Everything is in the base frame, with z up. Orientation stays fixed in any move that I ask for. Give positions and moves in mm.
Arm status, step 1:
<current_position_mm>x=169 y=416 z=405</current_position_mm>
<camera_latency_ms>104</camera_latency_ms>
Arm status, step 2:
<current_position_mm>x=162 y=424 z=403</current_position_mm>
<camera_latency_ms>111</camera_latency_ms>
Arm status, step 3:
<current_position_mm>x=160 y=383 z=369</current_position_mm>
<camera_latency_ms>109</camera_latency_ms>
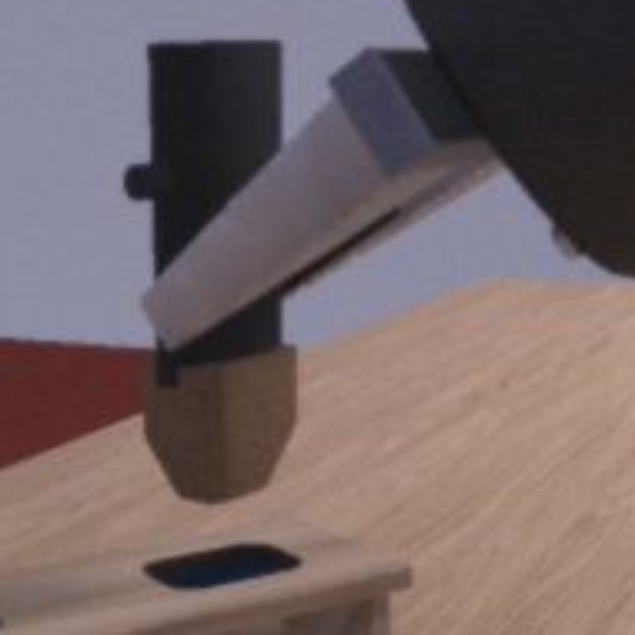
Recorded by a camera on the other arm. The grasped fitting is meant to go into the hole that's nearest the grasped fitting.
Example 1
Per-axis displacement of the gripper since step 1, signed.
x=-9 y=-33 z=-36
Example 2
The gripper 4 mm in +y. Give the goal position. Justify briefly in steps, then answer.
Now at x=160 y=383 z=369
Move by x=0 y=4 z=0
x: 160 + 0 = 160
y: 383 + 4 = 387
z: 369 + 0 = 369
Answer: x=160 y=387 z=369
